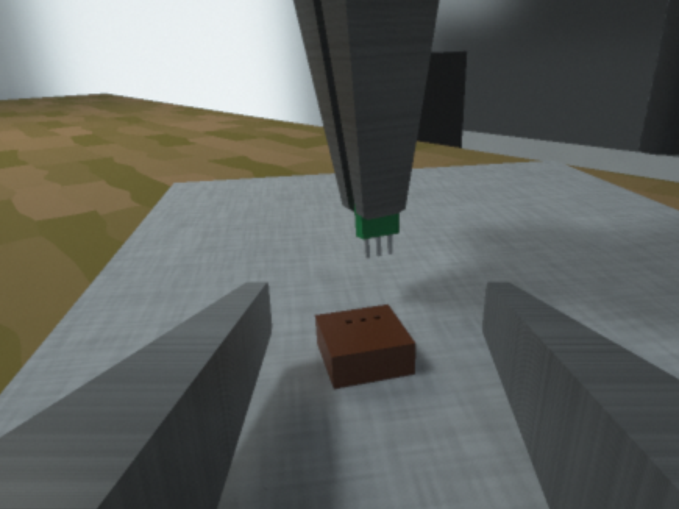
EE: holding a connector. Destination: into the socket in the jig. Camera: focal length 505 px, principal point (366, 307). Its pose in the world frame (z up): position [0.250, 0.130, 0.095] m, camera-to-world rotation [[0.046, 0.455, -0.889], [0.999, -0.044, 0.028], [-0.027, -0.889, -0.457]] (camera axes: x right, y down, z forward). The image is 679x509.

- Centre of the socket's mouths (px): (363, 319)
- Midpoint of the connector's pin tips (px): (379, 255)
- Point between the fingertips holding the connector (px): (373, 211)
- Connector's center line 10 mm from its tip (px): (377, 231)
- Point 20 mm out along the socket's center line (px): (361, 265)
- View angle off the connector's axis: 74.4 degrees
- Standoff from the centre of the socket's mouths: 9.9 mm
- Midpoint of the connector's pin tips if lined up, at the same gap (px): (362, 293)
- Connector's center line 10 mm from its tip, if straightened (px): (378, 231)
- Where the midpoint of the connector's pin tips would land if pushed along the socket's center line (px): (379, 278)

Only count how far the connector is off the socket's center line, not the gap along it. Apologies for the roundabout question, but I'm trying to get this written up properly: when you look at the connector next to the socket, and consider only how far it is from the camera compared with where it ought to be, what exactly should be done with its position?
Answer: Move it closer to the camera

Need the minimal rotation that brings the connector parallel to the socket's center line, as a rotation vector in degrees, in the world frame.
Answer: [-1, 6, 0]

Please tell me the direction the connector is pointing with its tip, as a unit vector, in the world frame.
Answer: [0.10, 0.02, -0.99]

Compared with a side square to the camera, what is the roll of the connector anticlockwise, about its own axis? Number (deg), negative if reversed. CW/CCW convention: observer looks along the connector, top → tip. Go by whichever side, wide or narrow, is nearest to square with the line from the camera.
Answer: 26.8

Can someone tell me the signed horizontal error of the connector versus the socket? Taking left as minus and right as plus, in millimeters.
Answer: +6.3 mm

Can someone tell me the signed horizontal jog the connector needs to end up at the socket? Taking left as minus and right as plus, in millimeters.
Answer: -6.3 mm

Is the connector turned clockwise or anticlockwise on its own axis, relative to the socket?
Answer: Anticlockwise

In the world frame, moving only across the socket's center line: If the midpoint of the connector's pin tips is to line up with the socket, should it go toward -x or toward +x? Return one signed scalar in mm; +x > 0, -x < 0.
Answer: 34.1
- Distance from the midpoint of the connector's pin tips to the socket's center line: 35.0 mm
